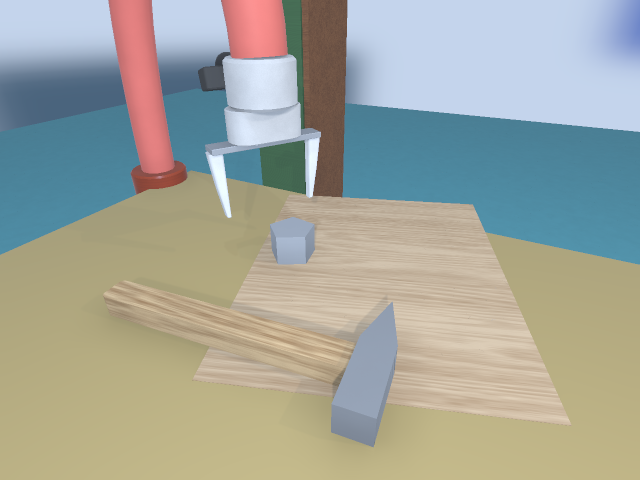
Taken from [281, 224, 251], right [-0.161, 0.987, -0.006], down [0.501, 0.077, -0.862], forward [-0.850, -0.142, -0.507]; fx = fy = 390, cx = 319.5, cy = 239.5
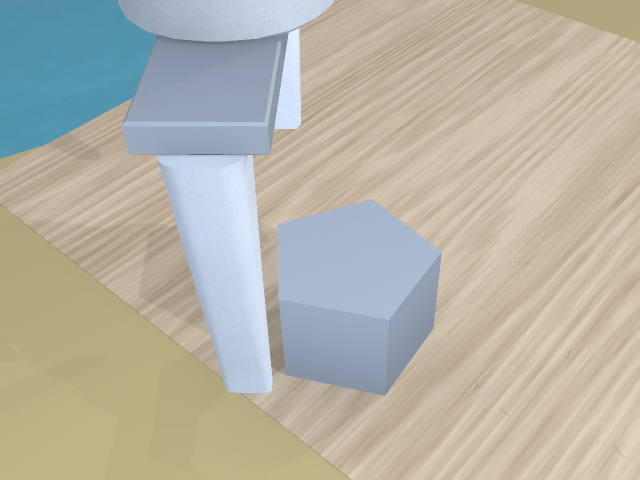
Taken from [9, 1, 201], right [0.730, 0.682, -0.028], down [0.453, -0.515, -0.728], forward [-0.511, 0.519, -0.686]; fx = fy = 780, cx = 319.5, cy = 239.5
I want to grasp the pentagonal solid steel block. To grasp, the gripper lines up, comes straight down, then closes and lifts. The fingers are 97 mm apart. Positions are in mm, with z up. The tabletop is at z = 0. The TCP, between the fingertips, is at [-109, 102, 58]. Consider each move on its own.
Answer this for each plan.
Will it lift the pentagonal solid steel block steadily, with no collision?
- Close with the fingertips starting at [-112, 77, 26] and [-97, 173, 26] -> Yes.
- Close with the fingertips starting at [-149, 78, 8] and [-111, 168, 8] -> No.
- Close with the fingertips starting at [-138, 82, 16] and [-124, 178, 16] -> No.
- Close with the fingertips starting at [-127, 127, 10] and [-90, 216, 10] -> No.
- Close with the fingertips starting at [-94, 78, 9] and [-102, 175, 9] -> Yes.
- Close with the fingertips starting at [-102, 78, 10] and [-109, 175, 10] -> Yes.
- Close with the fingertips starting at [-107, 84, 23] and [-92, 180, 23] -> Yes.
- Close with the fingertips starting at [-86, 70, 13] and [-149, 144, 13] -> No.
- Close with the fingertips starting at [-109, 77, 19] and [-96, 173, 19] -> Yes.
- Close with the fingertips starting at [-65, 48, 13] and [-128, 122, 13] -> No.
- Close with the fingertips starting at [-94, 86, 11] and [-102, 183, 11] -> Yes.
